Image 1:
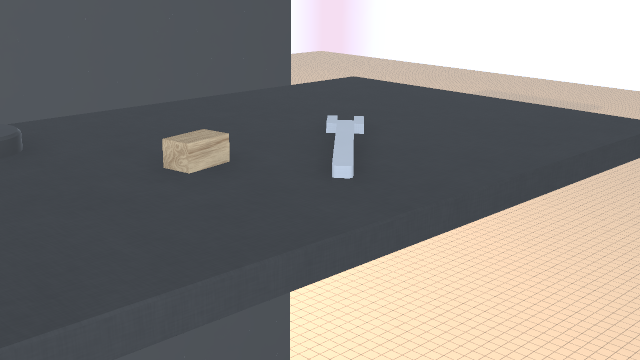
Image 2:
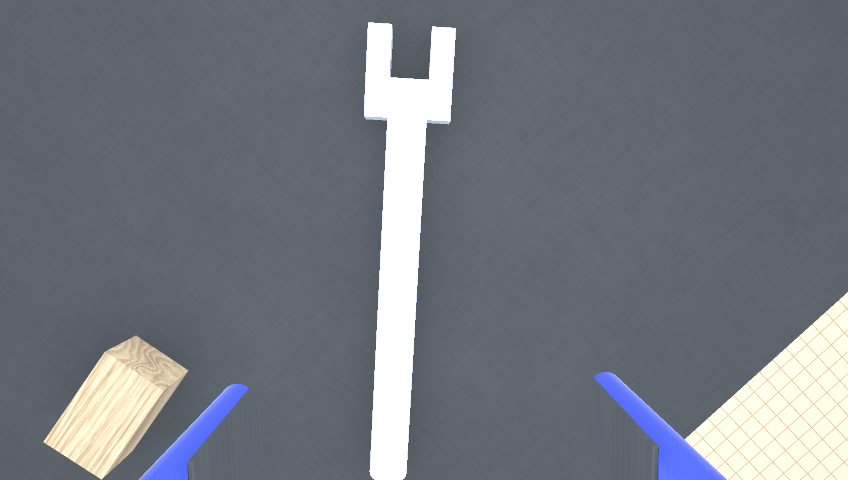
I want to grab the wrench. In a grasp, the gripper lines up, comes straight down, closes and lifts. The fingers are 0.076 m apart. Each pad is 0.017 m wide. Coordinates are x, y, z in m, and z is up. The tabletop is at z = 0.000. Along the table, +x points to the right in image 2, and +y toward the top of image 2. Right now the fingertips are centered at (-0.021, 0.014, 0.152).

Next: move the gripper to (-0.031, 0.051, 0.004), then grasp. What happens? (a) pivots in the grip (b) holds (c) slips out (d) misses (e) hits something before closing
b
